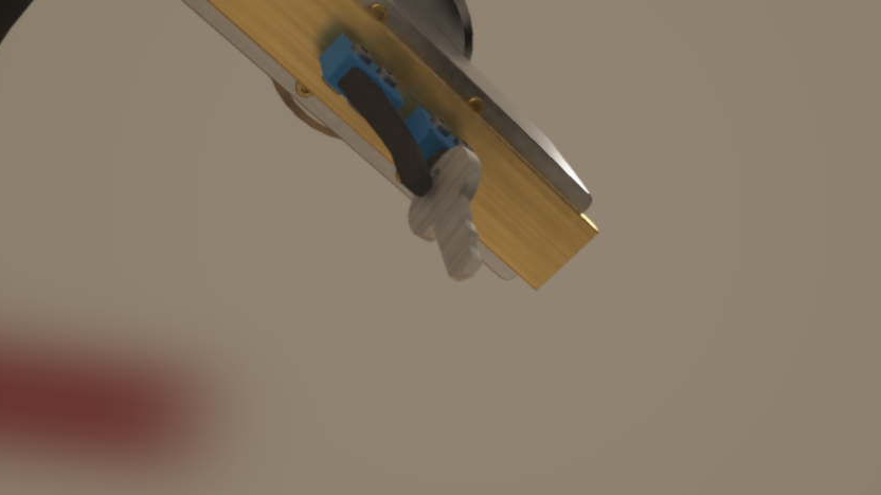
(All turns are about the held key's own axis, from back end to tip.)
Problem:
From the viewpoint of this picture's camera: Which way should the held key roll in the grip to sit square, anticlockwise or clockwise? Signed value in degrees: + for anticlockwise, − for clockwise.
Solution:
-9
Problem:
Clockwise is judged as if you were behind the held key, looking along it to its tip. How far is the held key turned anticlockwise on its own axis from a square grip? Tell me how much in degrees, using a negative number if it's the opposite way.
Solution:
-9
